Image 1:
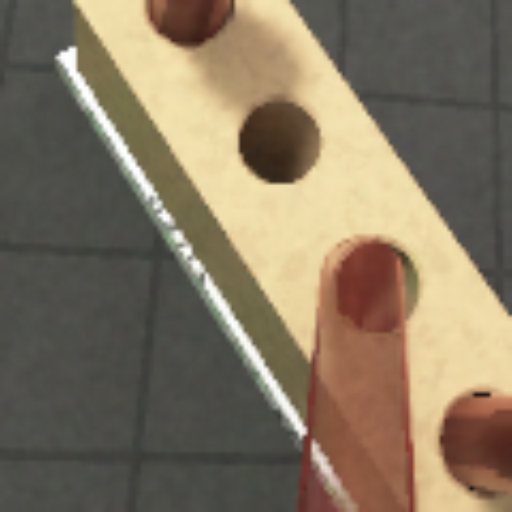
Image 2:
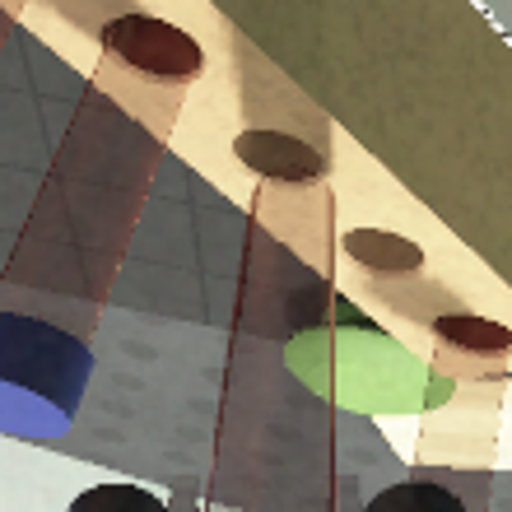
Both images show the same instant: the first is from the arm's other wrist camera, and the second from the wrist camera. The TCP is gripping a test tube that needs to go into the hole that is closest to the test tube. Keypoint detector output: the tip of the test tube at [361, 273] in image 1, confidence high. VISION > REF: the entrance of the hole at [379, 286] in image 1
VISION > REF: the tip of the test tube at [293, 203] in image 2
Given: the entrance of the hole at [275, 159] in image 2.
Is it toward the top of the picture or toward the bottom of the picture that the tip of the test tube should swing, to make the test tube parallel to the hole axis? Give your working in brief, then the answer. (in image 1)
Tip at [361, 273]
50 mm back along its center line: [357, 485]
If it were straight, that would be at [455, 226]
The difference has a component of 255.8 px toward the bottom of the picture
At about 9.52 px/mm, that's 255.8 / 9.52 = 26.9 mm
Its back end leans asin(26.9 / 50) = 33° that way, so its tip points toward the top of the picture
=> Down
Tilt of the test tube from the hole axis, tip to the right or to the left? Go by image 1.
Right
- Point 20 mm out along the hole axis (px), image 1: [411, 272]
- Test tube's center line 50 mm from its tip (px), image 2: [277, 412]
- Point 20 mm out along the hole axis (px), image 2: [239, 278]
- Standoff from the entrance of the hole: 6.0 mm
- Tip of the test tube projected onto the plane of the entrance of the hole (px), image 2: [302, 169]
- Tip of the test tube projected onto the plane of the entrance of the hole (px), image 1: [353, 277]
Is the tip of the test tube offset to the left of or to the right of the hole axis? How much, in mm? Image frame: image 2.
Right, 4.4 mm
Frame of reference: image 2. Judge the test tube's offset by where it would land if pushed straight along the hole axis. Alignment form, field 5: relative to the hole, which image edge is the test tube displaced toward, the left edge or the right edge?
Right edge
